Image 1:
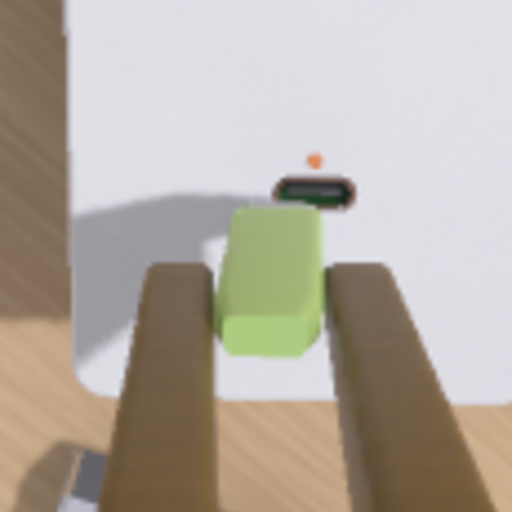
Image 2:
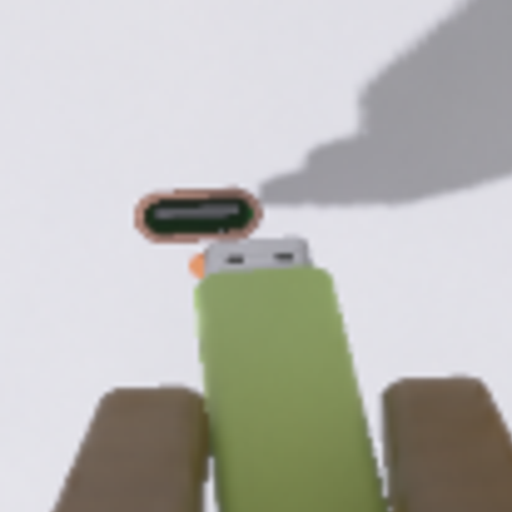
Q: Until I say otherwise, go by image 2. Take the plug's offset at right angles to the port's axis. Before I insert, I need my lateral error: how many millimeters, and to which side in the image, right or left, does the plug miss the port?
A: 4.4 mm, right
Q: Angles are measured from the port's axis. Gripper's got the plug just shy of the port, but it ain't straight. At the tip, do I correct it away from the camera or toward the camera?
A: Away
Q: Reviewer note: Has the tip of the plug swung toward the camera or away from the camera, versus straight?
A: The tip has swung 5° toward the camera.
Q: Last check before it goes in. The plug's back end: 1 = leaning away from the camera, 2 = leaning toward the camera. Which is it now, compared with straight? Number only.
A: 1
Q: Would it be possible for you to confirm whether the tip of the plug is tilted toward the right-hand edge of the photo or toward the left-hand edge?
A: It is tilted toward the left-hand edge.
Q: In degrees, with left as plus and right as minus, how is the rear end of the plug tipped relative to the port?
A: -3°
